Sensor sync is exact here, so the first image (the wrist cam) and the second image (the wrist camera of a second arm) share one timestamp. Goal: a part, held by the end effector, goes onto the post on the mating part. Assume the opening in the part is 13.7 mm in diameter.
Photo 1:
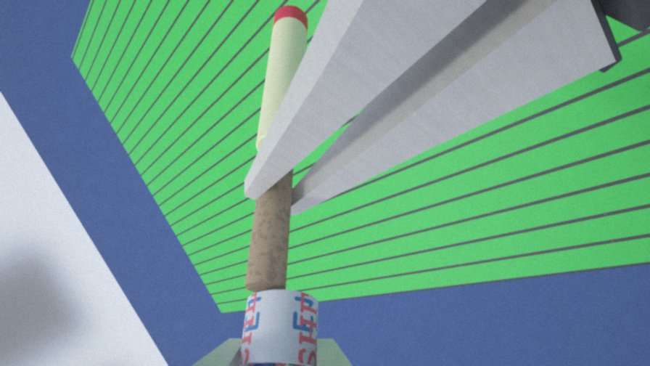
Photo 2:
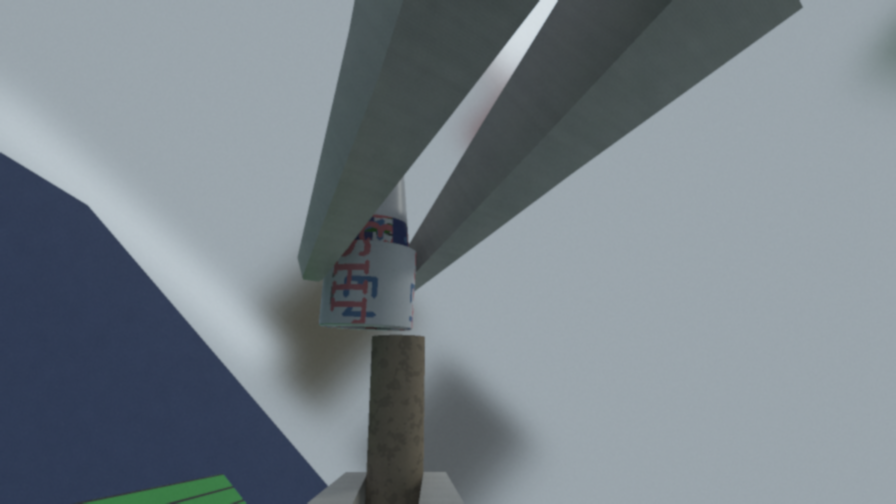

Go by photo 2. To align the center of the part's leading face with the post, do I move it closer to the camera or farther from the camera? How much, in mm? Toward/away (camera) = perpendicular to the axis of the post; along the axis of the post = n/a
closer, 2 mm

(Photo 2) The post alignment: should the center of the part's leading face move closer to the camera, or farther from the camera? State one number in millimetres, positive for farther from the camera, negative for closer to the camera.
-2

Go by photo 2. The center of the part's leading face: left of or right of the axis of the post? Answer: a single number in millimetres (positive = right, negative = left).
-8

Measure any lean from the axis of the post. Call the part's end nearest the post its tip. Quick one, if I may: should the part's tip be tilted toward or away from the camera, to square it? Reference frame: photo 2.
Toward

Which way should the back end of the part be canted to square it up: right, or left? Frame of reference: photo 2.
It should be canted left.

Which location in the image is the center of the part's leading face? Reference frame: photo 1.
(283, 300)

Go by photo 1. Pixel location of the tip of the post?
(265, 287)

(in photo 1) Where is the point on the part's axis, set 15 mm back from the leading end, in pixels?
(279, 352)

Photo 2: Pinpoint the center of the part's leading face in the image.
(366, 327)

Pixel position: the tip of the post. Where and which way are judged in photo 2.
(398, 336)

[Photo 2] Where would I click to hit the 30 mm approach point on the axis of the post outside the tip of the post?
(401, 217)

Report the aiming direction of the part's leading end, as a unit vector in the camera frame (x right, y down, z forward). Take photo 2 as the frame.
[-0.04, 0.97, -0.22]

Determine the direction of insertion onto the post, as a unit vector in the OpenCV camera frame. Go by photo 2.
[0.00, 0.97, -0.25]

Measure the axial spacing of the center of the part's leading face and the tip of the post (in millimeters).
2 mm

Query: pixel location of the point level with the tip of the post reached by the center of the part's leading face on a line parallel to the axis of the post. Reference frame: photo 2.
(365, 337)

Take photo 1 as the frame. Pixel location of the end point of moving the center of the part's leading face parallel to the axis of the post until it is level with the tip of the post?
(283, 293)

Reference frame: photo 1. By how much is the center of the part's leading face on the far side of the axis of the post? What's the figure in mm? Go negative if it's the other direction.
6

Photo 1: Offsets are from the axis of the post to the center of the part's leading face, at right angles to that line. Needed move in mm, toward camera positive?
6 mm

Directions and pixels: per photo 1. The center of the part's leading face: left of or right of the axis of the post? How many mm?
right, 6 mm

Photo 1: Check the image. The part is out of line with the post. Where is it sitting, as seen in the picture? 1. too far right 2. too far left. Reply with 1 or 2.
1
